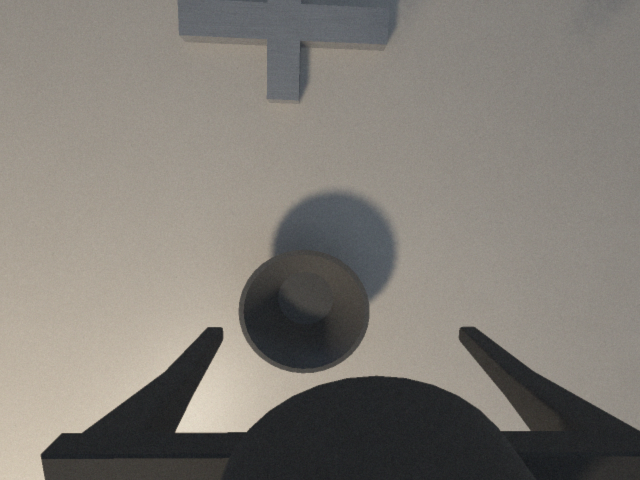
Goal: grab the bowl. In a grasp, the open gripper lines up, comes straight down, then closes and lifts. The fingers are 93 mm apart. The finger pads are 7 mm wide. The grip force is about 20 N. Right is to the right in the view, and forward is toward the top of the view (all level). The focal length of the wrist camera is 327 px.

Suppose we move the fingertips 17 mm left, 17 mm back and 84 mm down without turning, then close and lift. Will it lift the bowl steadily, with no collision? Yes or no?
No

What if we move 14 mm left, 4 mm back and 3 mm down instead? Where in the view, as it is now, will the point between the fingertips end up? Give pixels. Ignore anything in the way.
[306, 338]

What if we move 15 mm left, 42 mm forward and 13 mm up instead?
[301, 235]

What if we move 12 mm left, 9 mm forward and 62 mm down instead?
[313, 268]

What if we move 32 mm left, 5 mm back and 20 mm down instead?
[268, 324]
